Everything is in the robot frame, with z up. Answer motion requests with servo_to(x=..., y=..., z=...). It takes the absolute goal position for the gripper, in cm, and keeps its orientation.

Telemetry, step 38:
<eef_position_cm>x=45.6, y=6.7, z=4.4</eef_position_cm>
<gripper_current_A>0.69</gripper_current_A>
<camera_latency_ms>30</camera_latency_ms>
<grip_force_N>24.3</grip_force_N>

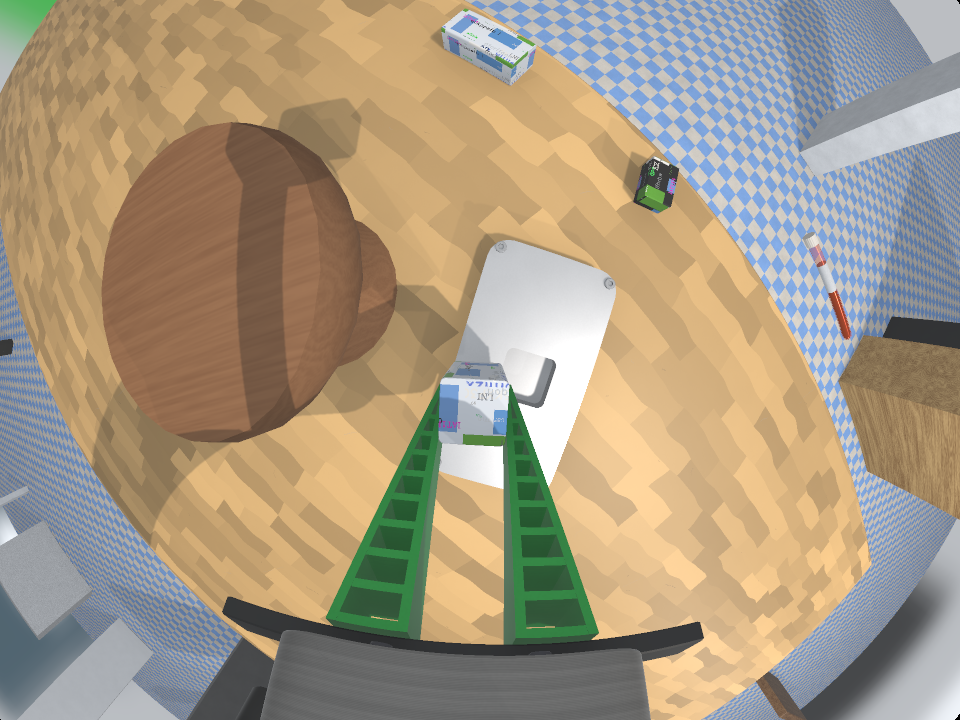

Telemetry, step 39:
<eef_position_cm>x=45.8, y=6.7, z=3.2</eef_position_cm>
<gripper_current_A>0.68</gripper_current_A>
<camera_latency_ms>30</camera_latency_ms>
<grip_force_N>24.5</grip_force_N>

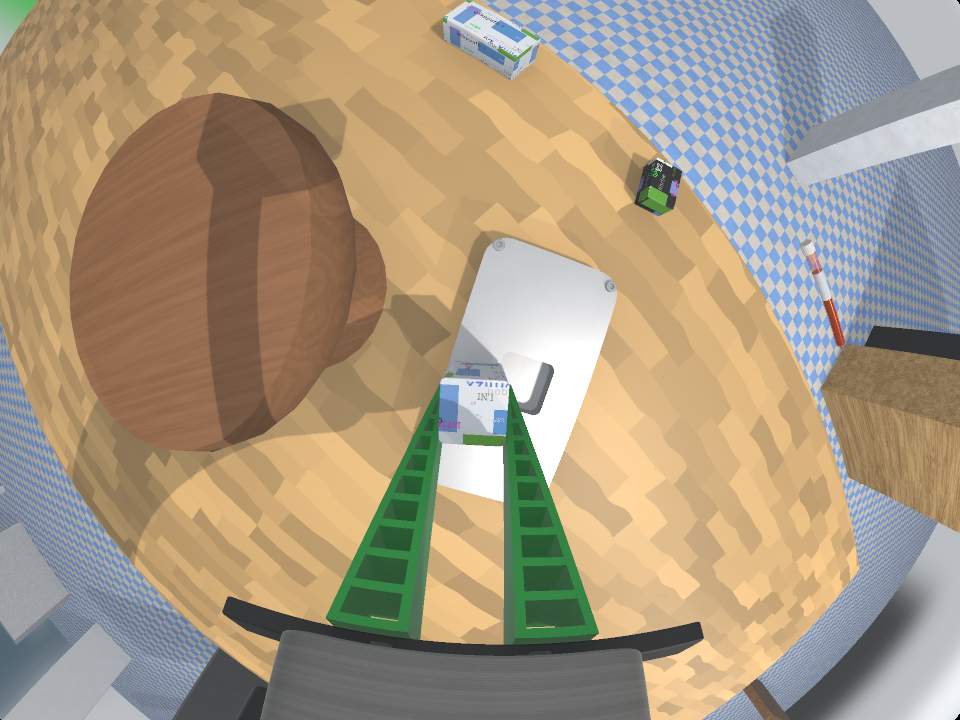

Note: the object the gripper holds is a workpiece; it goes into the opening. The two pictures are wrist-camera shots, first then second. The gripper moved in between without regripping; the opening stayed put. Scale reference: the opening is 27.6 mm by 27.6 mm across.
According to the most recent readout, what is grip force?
24.5 N
